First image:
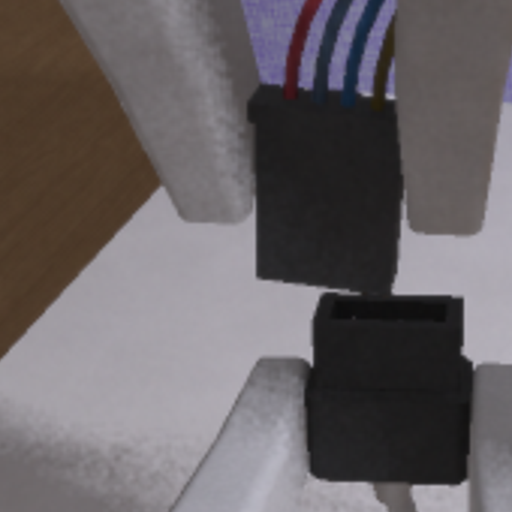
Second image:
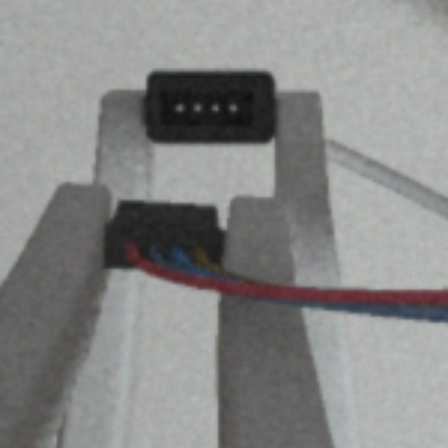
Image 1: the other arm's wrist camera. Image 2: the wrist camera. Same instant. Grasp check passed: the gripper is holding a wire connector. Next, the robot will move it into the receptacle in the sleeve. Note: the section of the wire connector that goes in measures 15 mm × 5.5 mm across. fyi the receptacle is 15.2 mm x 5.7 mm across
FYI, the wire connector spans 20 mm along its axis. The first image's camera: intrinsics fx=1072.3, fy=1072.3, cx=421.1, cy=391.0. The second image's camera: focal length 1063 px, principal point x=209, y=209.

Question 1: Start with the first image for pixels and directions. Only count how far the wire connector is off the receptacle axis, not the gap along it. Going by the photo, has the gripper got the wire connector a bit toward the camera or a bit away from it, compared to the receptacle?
A bit toward the camera, 16 mm.
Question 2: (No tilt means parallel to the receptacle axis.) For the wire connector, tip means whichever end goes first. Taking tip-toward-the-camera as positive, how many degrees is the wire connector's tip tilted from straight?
-5.6 degrees
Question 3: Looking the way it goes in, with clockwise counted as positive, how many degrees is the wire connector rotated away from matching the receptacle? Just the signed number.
+3.4
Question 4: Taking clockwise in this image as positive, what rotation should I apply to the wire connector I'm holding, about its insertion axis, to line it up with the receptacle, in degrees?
-3.4°
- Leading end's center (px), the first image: x=327, y=277
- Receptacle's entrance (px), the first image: x=389, y=310
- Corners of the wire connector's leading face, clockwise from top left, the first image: x=268, y=256, x=397, y=274, x=389, y=298, x=256, y=280
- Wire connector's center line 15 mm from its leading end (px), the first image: x=331, y=152
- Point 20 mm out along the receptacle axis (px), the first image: x=386, y=163
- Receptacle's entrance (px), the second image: x=206, y=108
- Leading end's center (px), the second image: x=166, y=219
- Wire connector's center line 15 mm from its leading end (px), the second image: x=165, y=241
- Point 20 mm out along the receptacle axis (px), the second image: x=197, y=110
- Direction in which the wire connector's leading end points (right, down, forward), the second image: [-0.02, -0.20, 0.98]
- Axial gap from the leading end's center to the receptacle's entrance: 12 mm
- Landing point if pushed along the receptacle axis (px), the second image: x=174, y=210
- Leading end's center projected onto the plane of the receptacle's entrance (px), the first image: x=332, y=371
